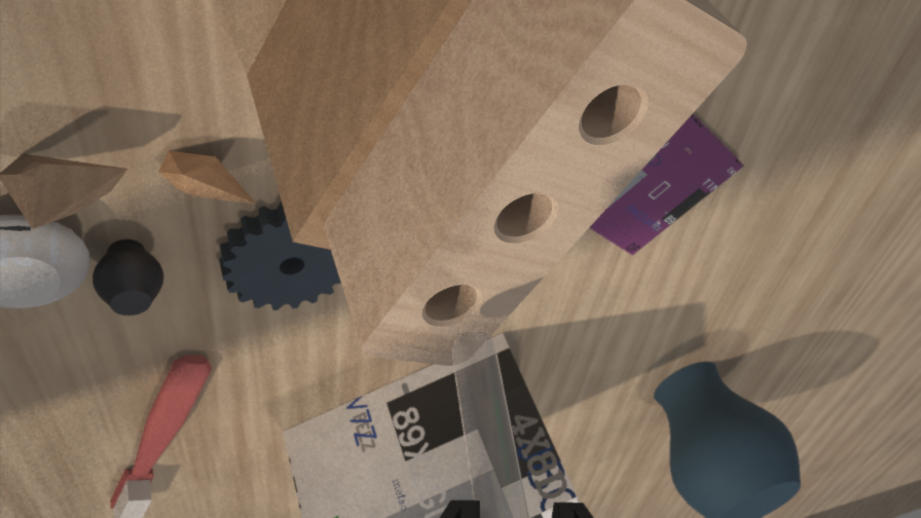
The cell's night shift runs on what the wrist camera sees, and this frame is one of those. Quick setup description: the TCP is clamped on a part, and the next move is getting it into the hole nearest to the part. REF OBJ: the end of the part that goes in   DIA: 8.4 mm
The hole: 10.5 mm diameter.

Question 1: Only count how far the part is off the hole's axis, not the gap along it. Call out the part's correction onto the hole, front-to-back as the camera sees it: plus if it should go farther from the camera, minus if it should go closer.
-5.0 mm
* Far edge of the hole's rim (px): (458, 320)
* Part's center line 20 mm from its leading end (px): (486, 424)
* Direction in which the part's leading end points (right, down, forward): [-0.13, -0.71, 0.69]
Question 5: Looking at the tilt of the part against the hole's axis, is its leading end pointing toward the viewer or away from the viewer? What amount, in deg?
7 degrees away
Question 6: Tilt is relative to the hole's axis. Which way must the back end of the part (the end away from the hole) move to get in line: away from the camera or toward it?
Away from the camera
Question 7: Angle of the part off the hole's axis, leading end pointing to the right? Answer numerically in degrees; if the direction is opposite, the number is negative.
10
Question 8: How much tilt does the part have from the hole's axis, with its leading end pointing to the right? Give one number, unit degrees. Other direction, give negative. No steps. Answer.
10
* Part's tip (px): (471, 335)
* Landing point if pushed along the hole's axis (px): (463, 317)
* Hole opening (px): (452, 306)
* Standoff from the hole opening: 4.6 mm
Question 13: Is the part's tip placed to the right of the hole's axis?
Yes
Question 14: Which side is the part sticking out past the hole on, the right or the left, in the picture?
right
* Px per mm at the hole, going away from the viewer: 3.0
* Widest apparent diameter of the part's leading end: 20 px
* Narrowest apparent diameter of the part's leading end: 12 px
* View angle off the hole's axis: 55 degrees
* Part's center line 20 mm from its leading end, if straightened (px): (508, 424)
